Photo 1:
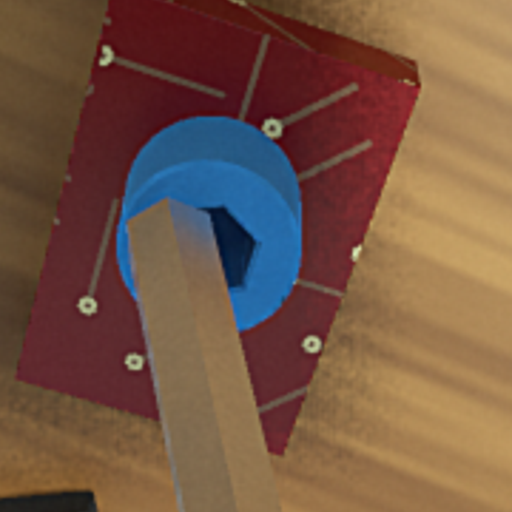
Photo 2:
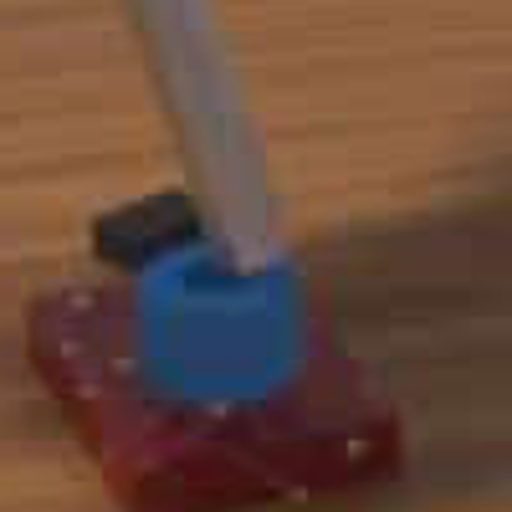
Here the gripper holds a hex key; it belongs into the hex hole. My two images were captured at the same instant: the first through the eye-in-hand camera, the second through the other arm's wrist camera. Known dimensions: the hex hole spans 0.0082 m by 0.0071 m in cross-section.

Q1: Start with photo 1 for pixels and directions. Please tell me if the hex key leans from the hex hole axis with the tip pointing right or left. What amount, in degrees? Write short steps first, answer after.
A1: Tip at (167, 233)
20 mm back along its center line: (205, 402)
If it were straight, that would be at (152, 346)
The difference has a component of 59.2 px right
At about 13.62 px/mm, that's 59.2 / 13.62 = 4.3 mm
Its tail end leans asin(4.3 / 20) = 12° that way, so its tip points left
=> left, 12°
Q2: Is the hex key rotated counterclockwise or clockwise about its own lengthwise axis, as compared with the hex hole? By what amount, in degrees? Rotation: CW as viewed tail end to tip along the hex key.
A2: counterclockwise, 18°
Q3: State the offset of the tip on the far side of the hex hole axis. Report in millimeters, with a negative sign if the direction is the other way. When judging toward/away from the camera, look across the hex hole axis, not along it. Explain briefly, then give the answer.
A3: Photo 1: tip at (167, 233), hex hole at (208, 253)
Photo 2: tip at (257, 261), hex hole at (217, 273)
Let g be the gap along the axis, d the offset away from photo 1's camera, and s the offset to the right in photo 1
s ≈ -3.5 mm
In photo 1 it looks -1.2 mm out along the axis: 0.41 g + 0.91 d + 0.03 s = -1.2
In photo 2 it looks 1.0 mm out along the axis: 0.9 g + 0.38 d - 0.2 s = 1.0
Solving: g = 1.0 mm, d = -1.7 mm
=> -1.7
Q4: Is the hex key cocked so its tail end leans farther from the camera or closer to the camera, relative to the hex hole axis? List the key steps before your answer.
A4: If it were straight, the hex key would be seen about 24° from end-on
It's seen about 38° from end-on
Its tail end leans 38 - 24 = 14° farther from the camera, so its tip points closer to the camera
=> farther
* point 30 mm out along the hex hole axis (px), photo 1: (192, 434)
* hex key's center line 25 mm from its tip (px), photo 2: (172, 25)
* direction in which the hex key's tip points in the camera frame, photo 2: [0.32, 0.92, 0.23]
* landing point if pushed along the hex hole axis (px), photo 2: (258, 271)
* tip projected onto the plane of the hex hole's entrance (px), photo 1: (168, 227)
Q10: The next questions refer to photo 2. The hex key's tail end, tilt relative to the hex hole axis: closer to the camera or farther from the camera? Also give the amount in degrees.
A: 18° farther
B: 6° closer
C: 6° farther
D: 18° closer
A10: C
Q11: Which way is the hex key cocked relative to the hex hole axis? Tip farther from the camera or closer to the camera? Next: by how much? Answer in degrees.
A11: closer, 6°
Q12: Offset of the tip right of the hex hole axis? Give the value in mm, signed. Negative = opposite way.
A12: 3.9
